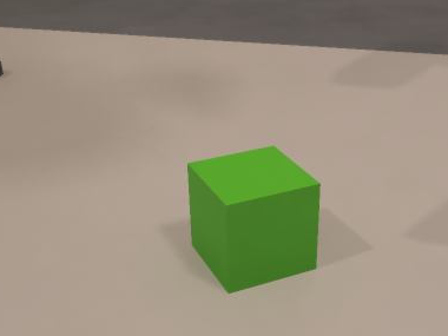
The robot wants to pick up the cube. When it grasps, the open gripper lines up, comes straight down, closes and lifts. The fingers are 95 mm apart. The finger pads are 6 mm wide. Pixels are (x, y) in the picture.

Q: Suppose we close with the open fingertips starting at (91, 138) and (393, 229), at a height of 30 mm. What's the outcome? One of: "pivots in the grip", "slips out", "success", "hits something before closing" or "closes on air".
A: closes on air
